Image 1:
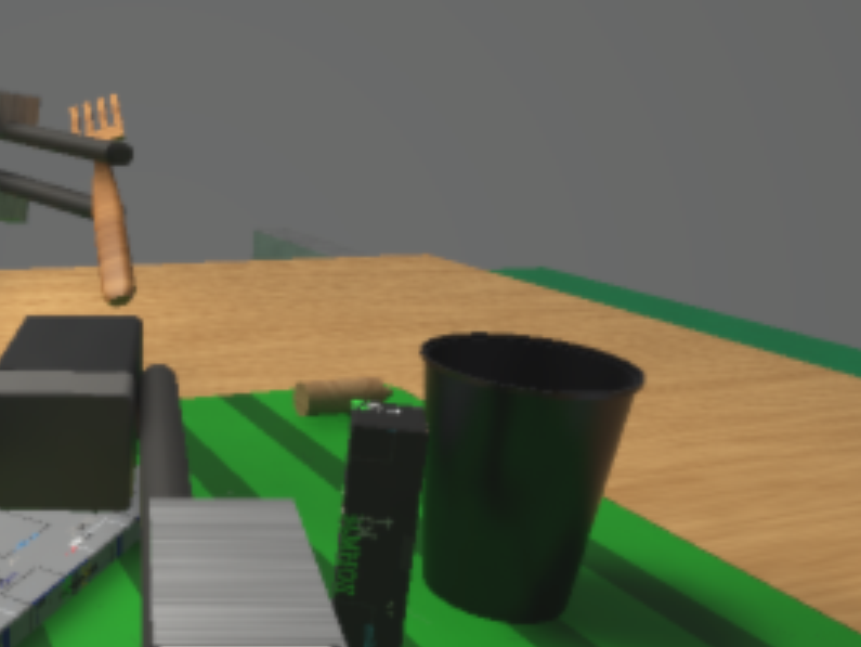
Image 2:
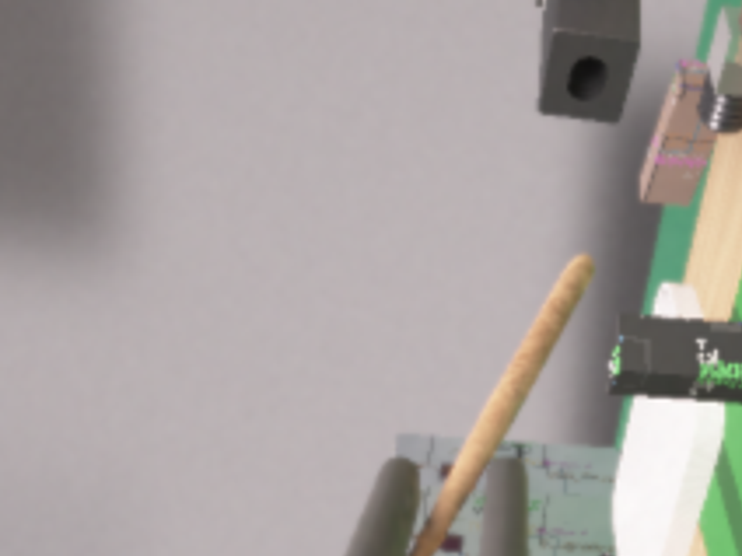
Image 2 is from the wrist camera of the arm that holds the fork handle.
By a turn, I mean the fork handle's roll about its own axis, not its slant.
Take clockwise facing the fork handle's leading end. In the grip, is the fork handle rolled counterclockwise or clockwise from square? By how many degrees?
27° counterclockwise
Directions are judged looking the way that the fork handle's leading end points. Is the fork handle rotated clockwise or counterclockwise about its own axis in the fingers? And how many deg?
27° clockwise
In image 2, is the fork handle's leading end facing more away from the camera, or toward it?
away
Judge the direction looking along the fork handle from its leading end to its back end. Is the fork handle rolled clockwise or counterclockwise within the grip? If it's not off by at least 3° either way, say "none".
counterclockwise
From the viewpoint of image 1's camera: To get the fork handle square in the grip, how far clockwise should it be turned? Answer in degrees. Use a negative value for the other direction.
27
